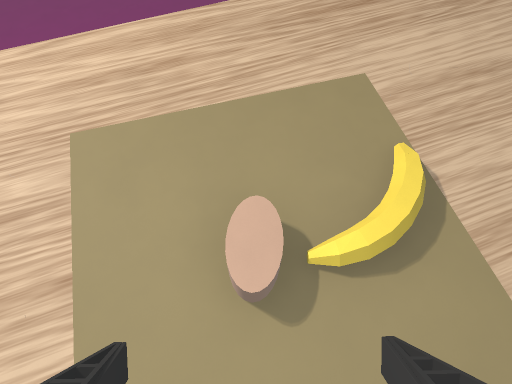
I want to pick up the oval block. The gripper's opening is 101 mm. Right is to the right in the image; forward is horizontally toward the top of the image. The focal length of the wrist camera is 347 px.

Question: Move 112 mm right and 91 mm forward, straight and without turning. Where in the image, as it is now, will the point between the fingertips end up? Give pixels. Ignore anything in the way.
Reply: (465, 168)

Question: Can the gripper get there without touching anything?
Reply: Yes.
